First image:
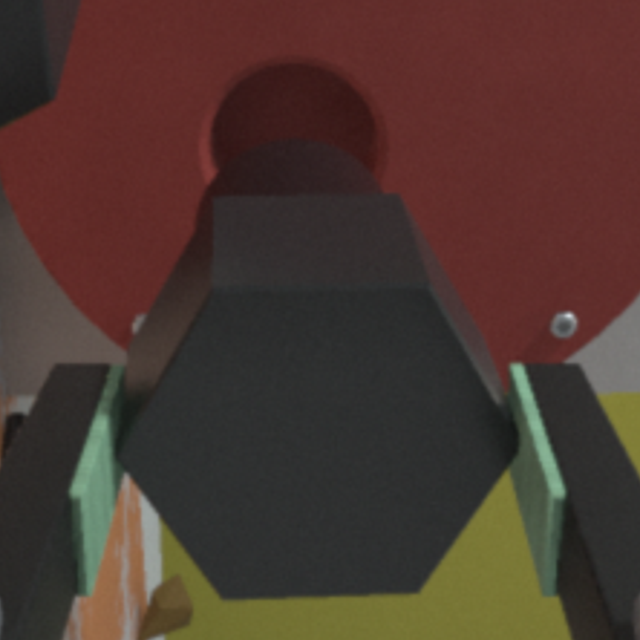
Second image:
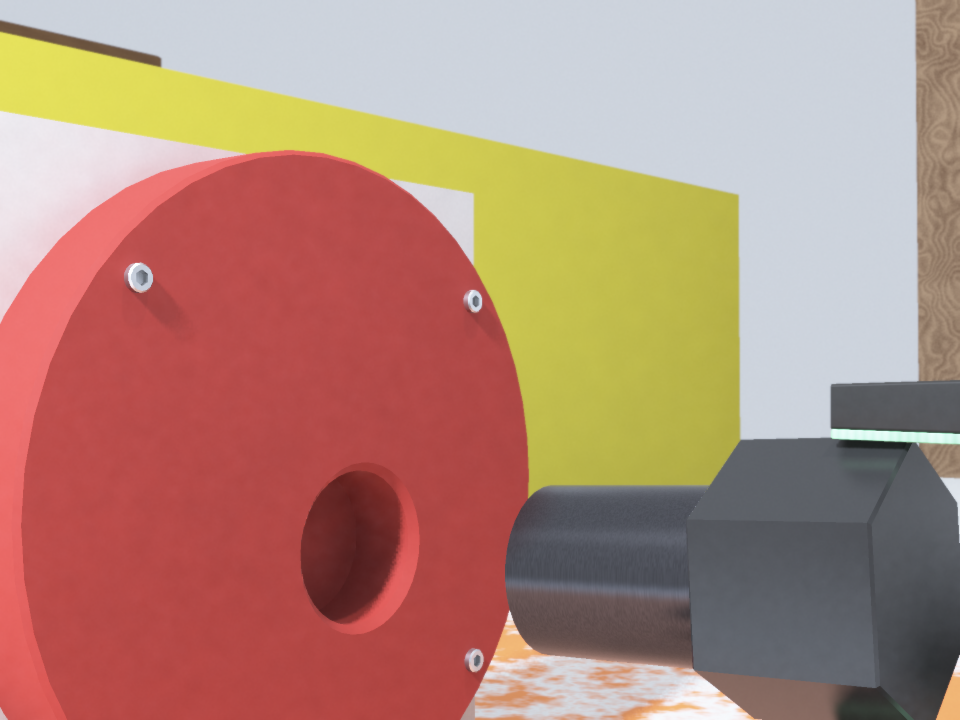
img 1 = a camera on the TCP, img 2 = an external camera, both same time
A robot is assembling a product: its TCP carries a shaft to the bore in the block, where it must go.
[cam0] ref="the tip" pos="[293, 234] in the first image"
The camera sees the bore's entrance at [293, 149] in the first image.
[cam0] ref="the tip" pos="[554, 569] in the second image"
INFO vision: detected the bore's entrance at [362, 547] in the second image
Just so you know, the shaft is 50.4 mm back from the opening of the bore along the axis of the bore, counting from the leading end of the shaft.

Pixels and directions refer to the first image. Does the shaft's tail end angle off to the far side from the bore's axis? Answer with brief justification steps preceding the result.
Tip at [293, 234]
50 mm back along its center line: [311, 376]
If it were straight, that would be at [293, 366]
The difference has a component of 10.0 px to the far side
At about 7.21 px/mm, that's 10.0 / 7.21 = 1.4 mm
Its tail end leans asin(1.4 / 50) = 2° that way, so its tip points to the near side
So: Yes

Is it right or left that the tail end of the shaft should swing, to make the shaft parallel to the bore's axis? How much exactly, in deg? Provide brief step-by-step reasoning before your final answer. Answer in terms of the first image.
Tip at [293, 234]
50 mm back along its center line: [311, 376]
If it were straight, that would be at [293, 366]
The difference has a component of 18.5 px right
At about 7.94 px/mm, that's 18.5 / 7.94 = 2.3 mm
Its tail end leans asin(2.3 / 50) = 3° that way, so its tip points left
So: 3° left

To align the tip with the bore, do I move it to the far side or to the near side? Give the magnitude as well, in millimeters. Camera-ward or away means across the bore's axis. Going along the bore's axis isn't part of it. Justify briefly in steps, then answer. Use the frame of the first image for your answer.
The first image: tip at [293, 234], bore at [293, 149]
The second image: tip at [554, 569], bore at [362, 547]
Let g be the gap along the axis, d the offset away from the first image's camera, and s the offset to the right in the first image
s ≈ 0.0 mm
In the first image it looks 13.5 mm out along the axis: 0.27 g + 0.96 d = 13.5
In the second image it looks 36.3 mm out along the axis: 0.72 g + 0.68 d - 0.12 s = 36.3
Solving: g = 50.6 mm, d = -0.2 mm
So: 0.2 mm to the far side

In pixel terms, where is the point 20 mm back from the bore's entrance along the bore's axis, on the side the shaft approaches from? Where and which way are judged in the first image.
[293, 180]

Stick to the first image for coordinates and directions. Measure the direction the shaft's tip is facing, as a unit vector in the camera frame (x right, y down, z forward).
[-0.06, -0.41, 0.91]

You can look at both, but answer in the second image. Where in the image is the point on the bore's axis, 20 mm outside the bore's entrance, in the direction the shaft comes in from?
[433, 555]

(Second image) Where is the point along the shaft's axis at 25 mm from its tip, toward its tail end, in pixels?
[672, 574]

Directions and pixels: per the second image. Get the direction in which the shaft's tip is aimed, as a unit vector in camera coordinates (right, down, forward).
[-0.80, 0.06, 0.60]

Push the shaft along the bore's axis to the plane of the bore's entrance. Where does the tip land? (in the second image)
[361, 547]

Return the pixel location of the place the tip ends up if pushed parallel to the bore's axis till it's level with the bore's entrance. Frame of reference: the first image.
[294, 148]
